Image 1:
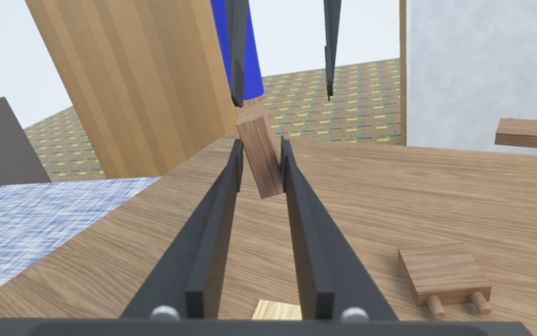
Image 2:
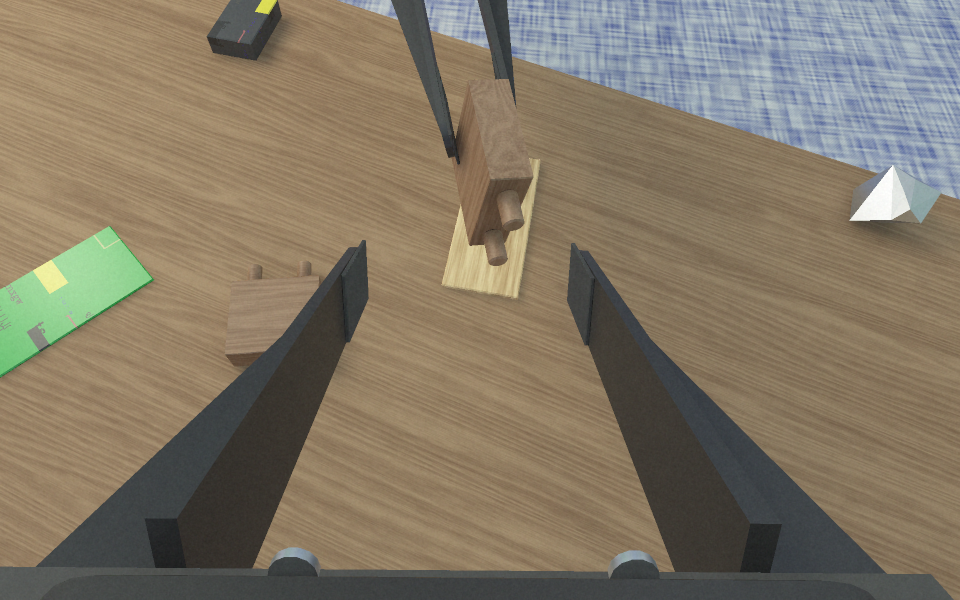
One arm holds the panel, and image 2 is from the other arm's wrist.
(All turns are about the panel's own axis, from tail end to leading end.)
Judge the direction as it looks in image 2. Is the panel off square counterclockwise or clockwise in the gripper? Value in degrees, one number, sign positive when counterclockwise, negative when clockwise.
-18
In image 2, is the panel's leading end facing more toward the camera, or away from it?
toward
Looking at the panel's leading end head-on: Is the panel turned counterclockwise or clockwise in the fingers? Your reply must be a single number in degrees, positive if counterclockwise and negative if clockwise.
-18
